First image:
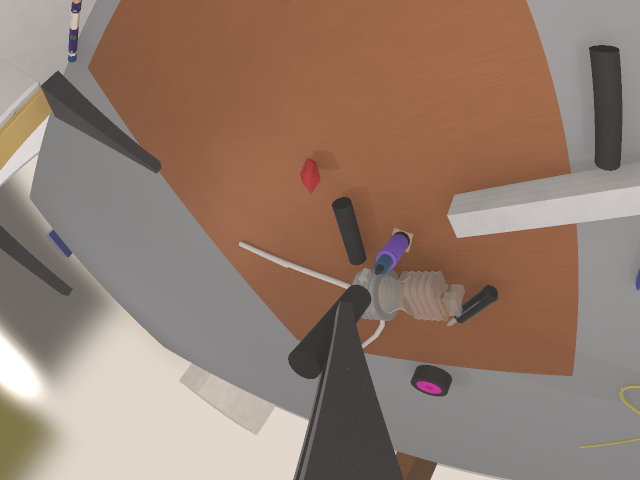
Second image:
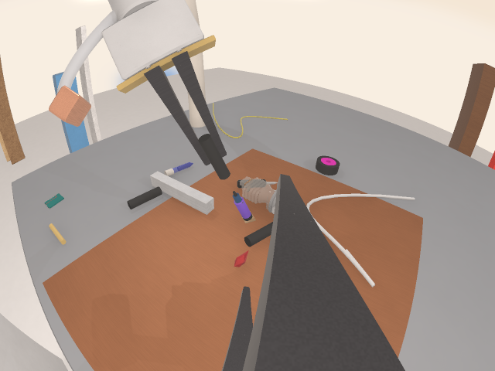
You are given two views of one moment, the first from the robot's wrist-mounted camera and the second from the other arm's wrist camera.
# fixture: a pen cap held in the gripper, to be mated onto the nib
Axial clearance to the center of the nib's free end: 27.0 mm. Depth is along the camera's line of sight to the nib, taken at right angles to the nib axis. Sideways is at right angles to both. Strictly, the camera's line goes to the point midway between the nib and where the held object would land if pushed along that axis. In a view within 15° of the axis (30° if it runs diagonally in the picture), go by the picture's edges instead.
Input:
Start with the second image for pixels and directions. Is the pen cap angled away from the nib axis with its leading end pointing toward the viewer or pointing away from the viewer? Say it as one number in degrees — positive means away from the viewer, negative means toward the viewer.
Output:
0
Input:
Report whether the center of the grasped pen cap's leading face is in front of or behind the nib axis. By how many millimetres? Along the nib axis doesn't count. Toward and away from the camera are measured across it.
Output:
0.0 mm
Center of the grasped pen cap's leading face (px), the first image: [358, 296]
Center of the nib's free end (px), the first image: [376, 272]
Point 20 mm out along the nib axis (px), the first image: [363, 289]
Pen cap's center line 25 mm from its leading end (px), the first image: [336, 324]
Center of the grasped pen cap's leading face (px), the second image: [224, 175]
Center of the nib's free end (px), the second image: [233, 191]
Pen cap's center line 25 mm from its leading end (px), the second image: [215, 158]
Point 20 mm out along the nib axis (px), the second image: [227, 180]
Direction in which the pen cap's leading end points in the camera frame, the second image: [0.32, 0.67, 0.67]
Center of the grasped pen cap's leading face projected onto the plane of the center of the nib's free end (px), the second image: [233, 191]
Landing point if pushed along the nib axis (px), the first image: [376, 272]
